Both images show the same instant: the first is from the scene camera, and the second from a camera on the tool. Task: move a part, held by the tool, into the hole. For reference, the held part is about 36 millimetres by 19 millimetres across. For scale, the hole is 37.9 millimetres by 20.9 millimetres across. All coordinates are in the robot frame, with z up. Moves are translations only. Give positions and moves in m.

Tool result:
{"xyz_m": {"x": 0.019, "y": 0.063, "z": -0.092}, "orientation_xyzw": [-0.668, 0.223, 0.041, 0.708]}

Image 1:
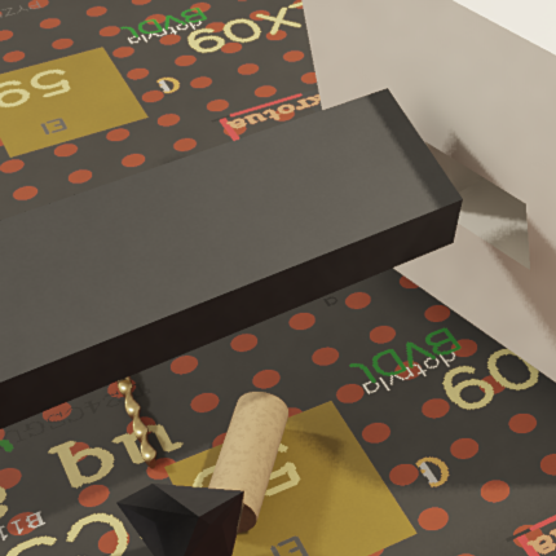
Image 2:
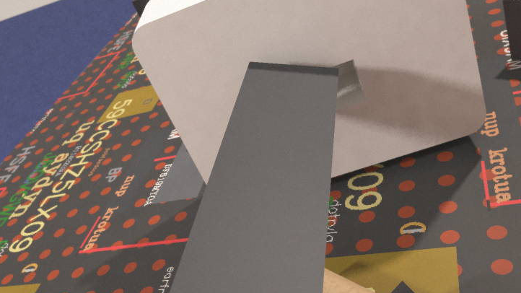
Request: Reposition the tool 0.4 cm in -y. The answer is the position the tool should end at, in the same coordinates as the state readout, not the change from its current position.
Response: {"x": 0.019, "y": 0.059, "z": -0.092}
